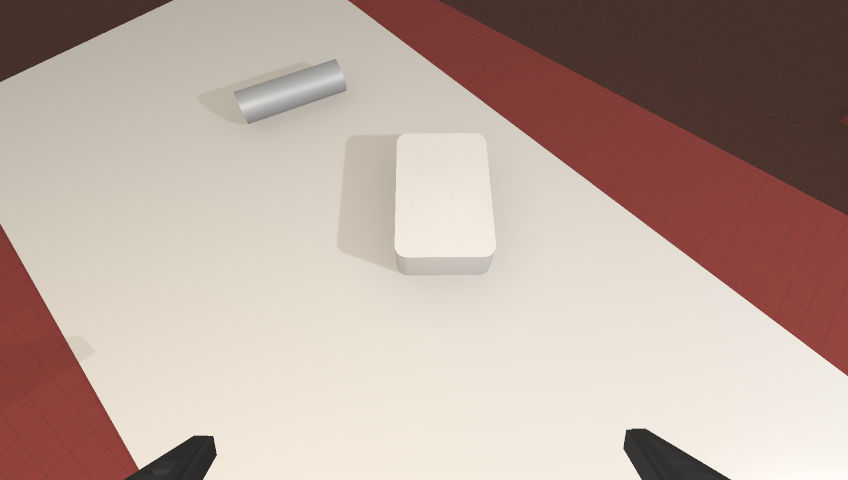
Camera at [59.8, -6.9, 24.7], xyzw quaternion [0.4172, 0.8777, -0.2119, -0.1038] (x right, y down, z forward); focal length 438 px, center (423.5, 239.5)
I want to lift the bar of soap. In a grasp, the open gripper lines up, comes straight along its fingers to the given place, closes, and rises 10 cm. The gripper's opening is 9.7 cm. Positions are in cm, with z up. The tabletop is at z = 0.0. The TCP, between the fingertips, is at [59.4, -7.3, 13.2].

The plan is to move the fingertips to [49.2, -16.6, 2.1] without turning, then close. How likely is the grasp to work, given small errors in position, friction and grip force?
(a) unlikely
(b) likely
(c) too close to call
c
